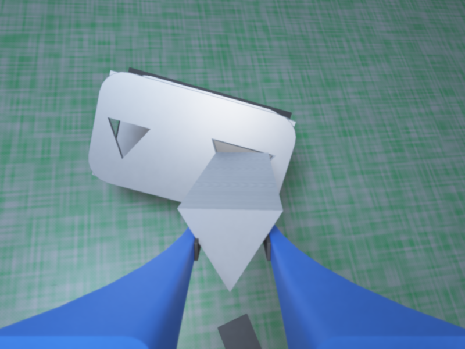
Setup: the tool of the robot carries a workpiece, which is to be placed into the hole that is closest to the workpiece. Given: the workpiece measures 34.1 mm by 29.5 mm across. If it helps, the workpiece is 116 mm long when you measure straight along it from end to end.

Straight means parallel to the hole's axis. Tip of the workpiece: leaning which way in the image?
Right
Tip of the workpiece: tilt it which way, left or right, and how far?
3° to the left
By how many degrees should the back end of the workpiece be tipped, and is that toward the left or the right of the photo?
3°, toward the right.
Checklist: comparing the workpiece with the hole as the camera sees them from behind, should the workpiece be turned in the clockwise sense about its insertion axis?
Yes
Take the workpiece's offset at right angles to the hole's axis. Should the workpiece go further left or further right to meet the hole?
left
